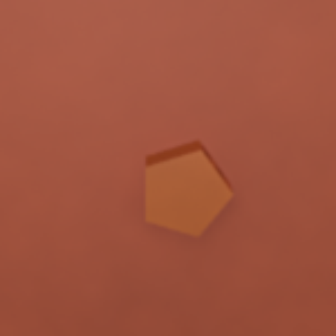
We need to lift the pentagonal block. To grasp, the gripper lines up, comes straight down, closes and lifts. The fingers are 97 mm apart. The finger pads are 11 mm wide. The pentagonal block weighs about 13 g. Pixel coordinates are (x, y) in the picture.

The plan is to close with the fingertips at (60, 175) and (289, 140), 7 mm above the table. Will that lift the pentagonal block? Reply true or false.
true
